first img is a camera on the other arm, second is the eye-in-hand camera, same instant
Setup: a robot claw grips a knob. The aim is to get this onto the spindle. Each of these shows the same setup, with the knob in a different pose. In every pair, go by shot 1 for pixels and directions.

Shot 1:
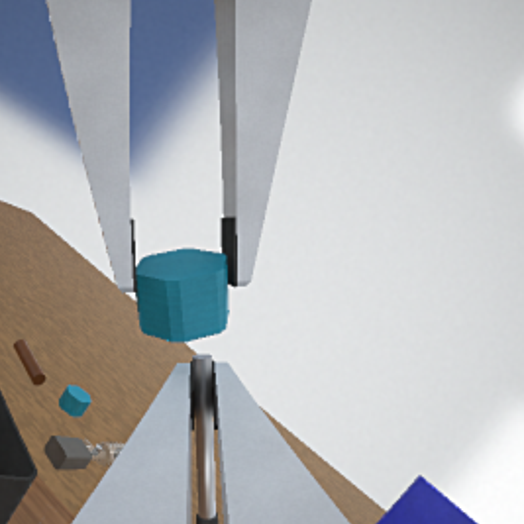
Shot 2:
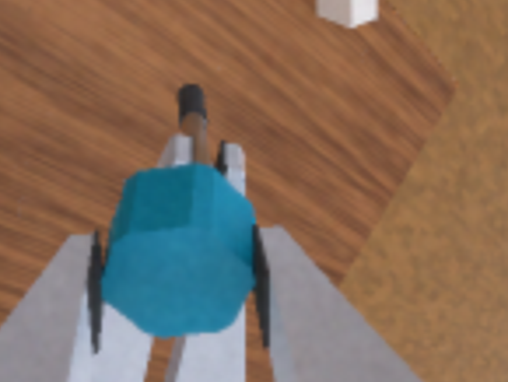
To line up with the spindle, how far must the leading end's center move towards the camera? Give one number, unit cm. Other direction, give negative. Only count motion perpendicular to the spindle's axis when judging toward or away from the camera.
0.13
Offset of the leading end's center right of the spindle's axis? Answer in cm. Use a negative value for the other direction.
-0.52
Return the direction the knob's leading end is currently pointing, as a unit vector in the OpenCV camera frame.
[0.05, 0.88, 0.48]

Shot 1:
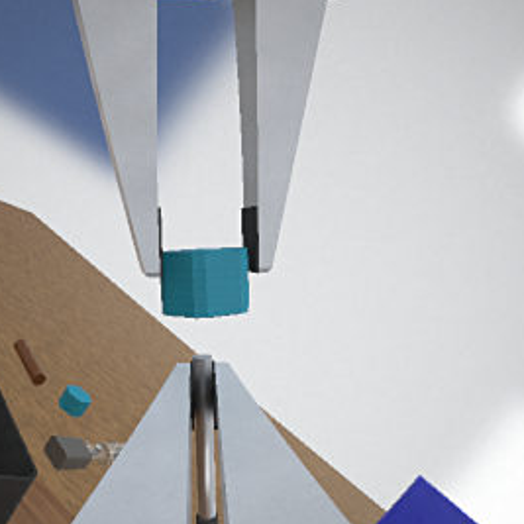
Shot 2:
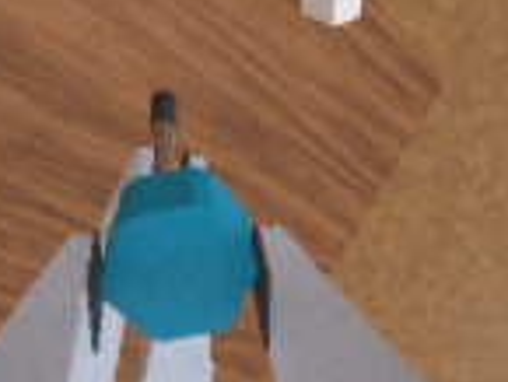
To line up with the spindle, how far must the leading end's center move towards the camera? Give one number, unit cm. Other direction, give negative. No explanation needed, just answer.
0.43
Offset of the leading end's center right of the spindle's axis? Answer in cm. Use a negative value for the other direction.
0.21
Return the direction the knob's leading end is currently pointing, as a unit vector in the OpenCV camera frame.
[0.04, 0.97, 0.23]
